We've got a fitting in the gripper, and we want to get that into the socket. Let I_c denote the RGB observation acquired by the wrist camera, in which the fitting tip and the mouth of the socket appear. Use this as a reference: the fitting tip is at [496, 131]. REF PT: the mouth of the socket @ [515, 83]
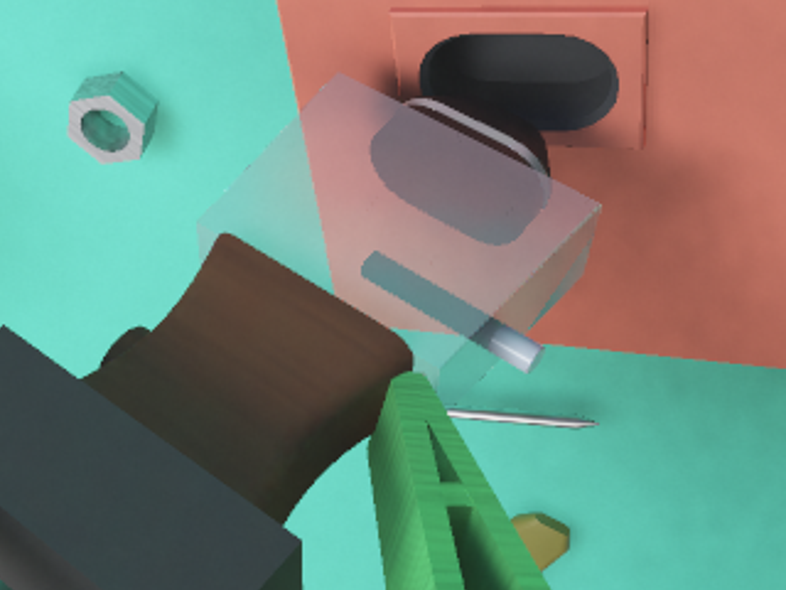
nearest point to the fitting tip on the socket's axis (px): [510, 103]

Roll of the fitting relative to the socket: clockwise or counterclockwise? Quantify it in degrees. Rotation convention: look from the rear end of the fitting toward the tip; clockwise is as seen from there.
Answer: clockwise, 10.9 deg

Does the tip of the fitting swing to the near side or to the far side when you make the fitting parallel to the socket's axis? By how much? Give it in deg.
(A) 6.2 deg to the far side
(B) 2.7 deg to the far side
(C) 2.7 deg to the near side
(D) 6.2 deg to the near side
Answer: A

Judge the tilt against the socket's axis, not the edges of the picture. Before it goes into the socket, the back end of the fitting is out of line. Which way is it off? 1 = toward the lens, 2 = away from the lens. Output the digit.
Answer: 2
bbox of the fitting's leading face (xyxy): [447, 93, 546, 169]
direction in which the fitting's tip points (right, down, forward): [0.69, -0.64, 0.34]
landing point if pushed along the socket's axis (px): [501, 111]

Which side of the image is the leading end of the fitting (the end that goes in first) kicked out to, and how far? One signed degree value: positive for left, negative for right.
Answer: -22.2°

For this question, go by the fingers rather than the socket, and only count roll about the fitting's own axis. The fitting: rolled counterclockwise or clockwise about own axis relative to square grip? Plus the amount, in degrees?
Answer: counterclockwise, 12.6 deg

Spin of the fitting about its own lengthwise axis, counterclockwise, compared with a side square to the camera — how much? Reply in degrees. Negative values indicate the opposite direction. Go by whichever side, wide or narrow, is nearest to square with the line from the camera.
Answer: 23.0

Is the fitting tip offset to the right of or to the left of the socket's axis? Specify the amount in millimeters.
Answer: left, 0.8 mm
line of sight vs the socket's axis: 40.3 deg

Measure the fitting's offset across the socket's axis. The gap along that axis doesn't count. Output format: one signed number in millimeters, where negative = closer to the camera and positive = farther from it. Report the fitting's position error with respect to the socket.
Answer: 5.0
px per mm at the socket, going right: 8.2
